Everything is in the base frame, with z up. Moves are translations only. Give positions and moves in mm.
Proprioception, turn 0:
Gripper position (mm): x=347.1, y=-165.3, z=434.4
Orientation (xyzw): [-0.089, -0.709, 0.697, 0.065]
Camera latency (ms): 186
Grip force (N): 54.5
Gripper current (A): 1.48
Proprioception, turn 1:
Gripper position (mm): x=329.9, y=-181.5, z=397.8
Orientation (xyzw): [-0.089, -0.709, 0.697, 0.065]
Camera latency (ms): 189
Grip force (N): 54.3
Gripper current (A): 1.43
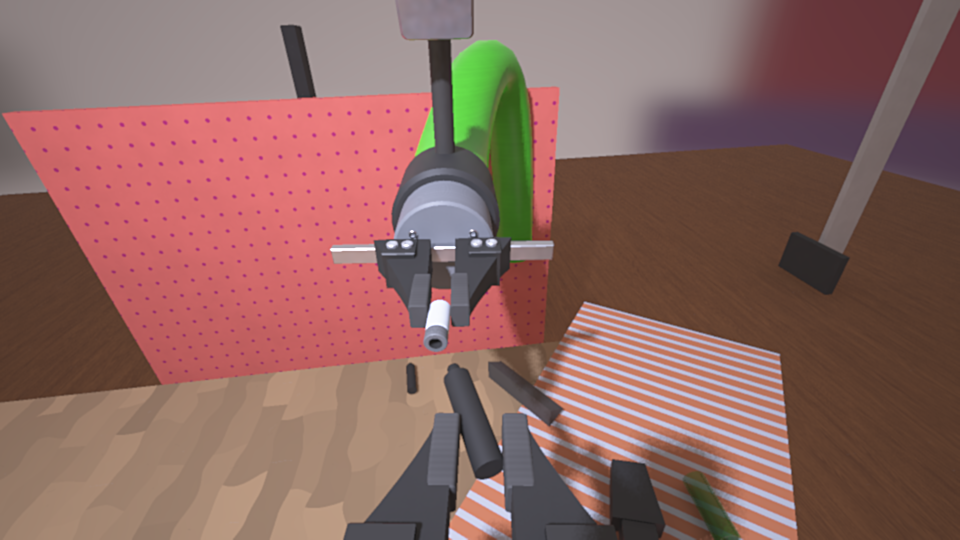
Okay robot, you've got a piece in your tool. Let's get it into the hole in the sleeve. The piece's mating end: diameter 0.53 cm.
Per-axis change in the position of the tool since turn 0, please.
x=-17.2, y=-16.2, z=-36.6
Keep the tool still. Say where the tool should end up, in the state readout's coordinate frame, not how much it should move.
x=329.9, y=-181.5, z=397.8
